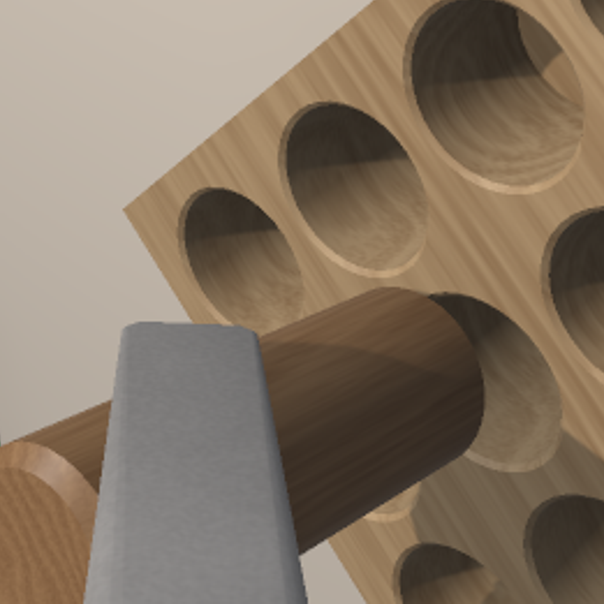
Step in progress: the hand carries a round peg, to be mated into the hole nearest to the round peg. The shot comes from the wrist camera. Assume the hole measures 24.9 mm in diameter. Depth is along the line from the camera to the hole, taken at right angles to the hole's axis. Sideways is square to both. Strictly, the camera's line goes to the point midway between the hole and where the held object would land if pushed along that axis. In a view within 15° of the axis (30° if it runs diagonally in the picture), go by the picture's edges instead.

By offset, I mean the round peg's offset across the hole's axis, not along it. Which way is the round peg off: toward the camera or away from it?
Away from the camera, 3.9 mm.
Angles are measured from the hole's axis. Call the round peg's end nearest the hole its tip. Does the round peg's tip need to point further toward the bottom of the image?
No
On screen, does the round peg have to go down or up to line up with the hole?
Down
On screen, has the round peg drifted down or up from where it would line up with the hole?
Up
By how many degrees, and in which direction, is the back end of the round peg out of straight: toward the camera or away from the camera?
12°, toward the camera
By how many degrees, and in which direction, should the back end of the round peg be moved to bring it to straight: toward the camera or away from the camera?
12°, away from the camera
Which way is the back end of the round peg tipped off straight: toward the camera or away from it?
The back end is tipped toward the camera.
